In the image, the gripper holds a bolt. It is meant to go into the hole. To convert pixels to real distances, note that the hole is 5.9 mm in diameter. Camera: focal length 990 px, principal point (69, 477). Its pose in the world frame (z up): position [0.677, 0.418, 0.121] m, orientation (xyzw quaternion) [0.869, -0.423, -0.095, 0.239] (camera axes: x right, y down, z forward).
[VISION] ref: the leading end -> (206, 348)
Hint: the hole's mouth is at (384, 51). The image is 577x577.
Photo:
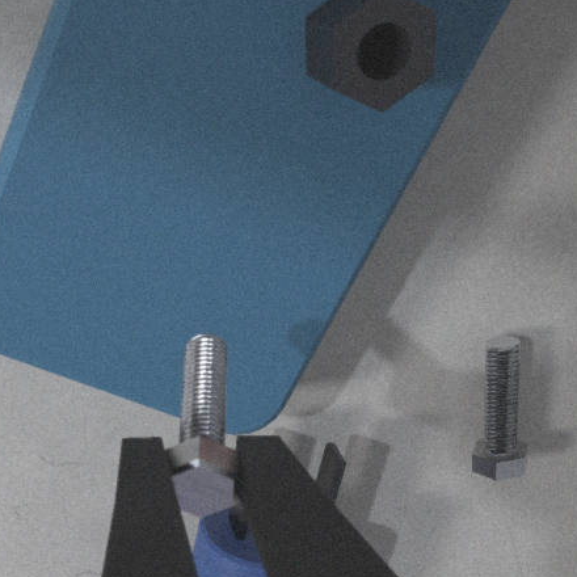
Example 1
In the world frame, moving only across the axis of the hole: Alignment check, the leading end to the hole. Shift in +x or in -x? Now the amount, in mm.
35.9 mm +x
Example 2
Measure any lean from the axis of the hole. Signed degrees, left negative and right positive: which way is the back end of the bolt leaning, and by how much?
-9°
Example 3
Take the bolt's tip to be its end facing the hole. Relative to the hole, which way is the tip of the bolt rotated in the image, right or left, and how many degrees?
Right, 9 degrees
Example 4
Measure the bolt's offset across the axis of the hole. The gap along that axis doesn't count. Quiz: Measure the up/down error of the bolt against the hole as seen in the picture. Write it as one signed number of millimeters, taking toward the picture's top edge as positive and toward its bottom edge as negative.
-31.2 mm
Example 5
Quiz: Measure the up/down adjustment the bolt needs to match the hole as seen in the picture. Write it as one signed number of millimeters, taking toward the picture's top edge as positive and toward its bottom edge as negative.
+31.2 mm
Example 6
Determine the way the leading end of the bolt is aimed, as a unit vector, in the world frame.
[0.34, 0.07, -0.94]
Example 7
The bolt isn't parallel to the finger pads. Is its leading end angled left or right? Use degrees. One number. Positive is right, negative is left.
9
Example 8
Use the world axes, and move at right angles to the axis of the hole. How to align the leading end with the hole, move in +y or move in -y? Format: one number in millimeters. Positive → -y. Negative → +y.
-5.1
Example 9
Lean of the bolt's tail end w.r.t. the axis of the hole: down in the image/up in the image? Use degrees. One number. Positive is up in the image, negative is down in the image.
-18
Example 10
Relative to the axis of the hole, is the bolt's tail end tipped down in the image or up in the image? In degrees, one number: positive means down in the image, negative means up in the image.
18
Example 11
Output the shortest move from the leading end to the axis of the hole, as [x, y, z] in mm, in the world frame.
[35.9, 5.1, 0.0]
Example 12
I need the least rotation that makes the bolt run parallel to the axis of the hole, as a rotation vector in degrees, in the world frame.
[-4, 20, 0]
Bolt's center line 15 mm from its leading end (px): (202, 439)
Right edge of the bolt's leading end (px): (227, 350)
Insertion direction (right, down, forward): [-0.04, -0.50, 0.87]
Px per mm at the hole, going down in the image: 10.1
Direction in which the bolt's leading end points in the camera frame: [0.12, -0.73, 0.67]
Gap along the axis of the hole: 7.5 mm
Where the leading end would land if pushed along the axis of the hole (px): (197, 325)
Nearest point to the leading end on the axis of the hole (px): (407, 60)
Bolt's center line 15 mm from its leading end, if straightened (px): (229, 404)
